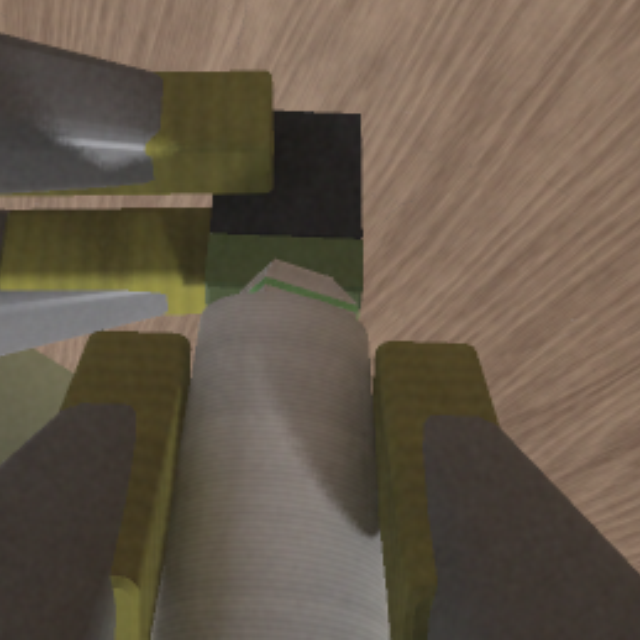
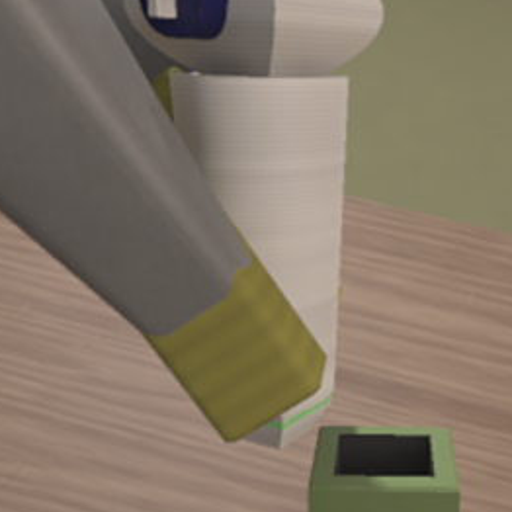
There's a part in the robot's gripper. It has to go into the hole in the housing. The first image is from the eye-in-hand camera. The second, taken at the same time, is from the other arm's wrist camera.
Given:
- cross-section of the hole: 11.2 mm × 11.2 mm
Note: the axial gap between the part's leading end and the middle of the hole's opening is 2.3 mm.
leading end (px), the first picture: (287, 282)
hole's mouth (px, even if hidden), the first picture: (282, 327)
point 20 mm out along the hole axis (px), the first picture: (273, 515)
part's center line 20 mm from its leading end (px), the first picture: (278, 487)
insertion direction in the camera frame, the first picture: [0.01, -0.73, 0.68]
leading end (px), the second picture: (271, 433)
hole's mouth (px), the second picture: (384, 454)
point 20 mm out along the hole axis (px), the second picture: (387, 287)
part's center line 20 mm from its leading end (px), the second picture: (267, 264)
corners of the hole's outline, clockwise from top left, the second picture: (339, 433), (430, 434), (435, 477), (333, 475)
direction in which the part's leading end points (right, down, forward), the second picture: [-0.03, 0.95, 0.33]
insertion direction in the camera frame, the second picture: [-0.03, 0.95, 0.33]
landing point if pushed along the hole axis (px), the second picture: (272, 451)
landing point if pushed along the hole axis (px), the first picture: (288, 262)
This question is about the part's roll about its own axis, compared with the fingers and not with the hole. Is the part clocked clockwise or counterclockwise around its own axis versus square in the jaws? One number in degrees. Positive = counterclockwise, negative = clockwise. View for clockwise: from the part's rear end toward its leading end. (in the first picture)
-28
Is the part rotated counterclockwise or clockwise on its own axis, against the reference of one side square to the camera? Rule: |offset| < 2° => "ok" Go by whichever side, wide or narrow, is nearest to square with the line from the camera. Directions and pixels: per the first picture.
clockwise
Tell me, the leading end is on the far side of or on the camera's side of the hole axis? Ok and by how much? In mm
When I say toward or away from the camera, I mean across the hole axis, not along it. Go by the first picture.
13.1 mm to the camera's side
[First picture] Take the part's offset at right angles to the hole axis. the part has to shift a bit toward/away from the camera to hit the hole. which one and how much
away, 13.1 mm
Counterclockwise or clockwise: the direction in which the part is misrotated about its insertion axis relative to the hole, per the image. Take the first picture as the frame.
clockwise
